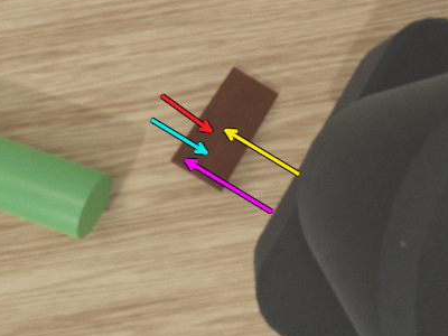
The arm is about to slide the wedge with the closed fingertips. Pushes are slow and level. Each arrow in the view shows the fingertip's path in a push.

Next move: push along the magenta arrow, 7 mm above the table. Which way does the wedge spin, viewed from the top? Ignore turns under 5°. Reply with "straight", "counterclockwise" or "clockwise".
clockwise

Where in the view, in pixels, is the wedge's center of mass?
(220, 138)

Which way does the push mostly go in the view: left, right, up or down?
left
